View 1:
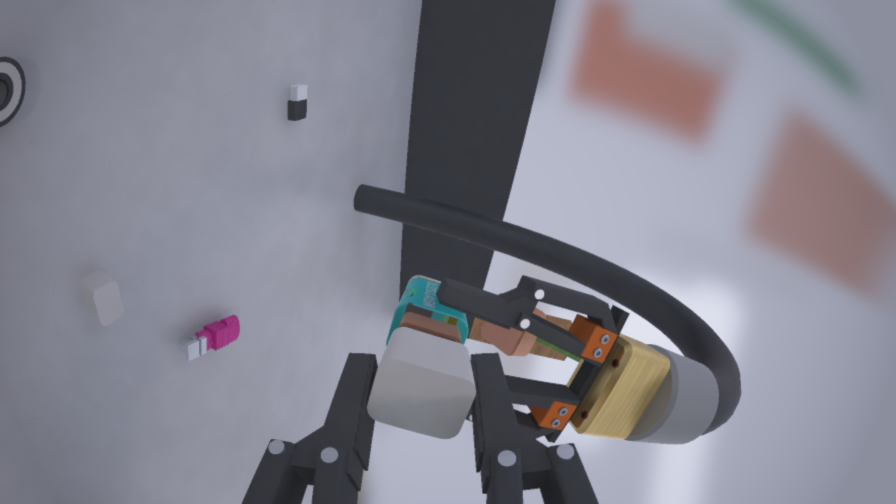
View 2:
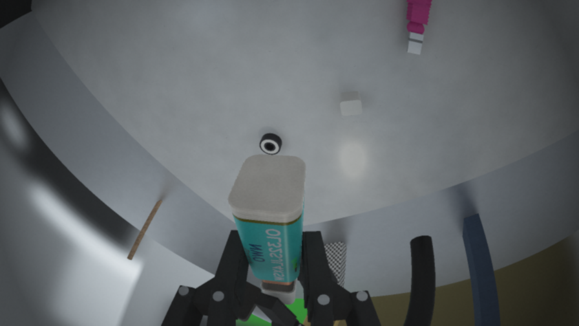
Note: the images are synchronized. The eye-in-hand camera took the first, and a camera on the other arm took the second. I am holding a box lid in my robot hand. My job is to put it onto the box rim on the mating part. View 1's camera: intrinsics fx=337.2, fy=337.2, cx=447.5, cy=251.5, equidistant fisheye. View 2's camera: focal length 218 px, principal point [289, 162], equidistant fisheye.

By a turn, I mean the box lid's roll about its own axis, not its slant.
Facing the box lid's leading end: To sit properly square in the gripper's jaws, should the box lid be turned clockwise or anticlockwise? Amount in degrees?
clockwise, 18°
